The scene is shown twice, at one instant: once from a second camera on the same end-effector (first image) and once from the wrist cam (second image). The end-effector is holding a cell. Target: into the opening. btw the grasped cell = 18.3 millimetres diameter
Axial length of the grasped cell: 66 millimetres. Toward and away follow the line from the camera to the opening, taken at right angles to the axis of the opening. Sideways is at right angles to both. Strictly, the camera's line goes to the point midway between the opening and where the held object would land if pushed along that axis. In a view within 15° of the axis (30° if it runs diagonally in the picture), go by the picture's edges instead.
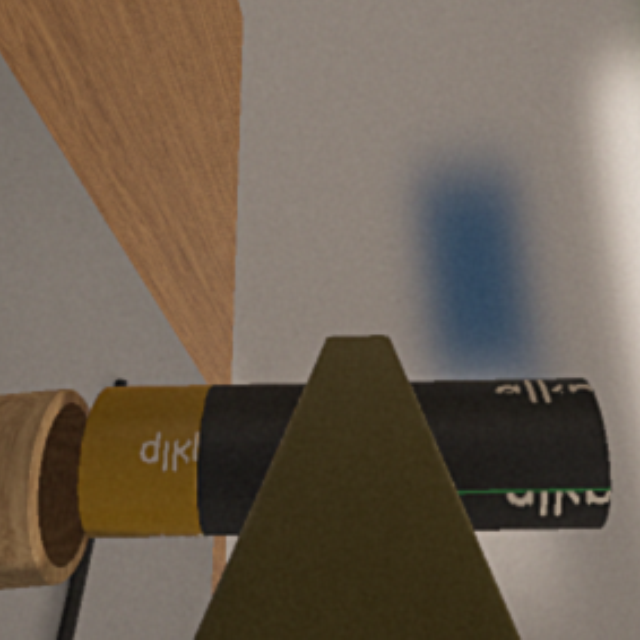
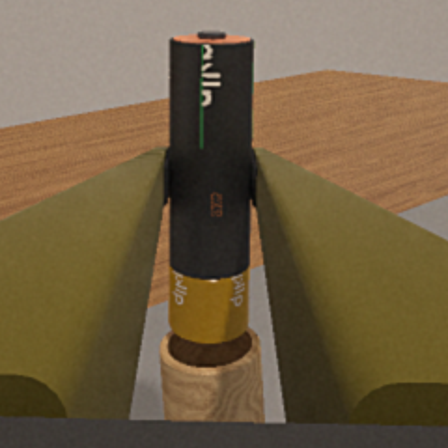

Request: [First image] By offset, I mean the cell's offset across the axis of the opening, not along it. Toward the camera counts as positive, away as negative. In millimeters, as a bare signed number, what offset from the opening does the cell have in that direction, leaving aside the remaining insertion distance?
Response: -2.6
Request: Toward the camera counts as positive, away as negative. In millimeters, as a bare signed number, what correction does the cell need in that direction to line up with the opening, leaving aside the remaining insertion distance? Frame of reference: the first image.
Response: 2.6
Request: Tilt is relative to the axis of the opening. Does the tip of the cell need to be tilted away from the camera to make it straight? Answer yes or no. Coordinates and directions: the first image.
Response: yes
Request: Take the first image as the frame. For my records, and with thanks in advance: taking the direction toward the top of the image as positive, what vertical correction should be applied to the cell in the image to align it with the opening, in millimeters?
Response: -2.3 mm
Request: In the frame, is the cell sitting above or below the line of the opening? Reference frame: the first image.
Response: Above
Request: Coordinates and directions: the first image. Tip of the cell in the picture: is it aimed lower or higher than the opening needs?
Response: higher
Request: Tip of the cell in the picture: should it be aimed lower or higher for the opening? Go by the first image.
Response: lower
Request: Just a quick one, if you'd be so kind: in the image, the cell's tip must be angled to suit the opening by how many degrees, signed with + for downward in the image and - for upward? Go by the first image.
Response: +4°
